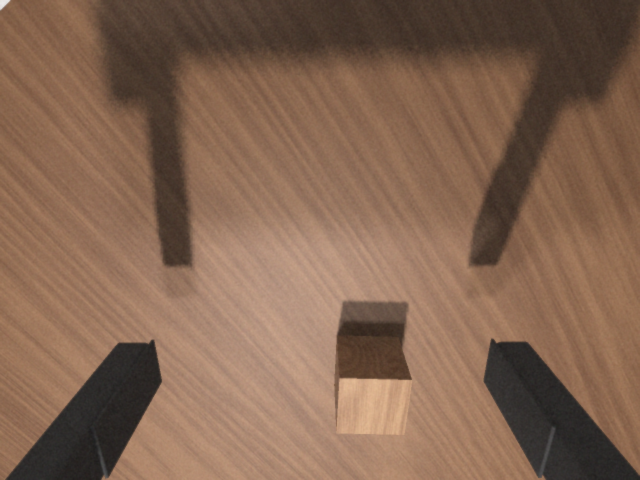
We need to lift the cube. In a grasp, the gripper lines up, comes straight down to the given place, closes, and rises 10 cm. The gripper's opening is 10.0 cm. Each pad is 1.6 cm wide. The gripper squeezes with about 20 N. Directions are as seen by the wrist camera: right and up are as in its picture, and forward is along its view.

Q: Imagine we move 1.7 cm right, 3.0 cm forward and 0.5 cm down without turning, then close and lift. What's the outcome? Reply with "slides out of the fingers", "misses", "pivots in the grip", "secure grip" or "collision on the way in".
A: secure grip

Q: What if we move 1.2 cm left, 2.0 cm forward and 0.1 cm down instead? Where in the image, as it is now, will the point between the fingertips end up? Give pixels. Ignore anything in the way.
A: (288, 345)

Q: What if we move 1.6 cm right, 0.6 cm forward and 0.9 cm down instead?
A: (372, 382)

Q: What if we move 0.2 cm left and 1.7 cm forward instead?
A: (317, 344)

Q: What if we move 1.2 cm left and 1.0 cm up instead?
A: (281, 327)

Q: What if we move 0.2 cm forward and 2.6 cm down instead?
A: (322, 443)

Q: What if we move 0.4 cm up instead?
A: (322, 348)
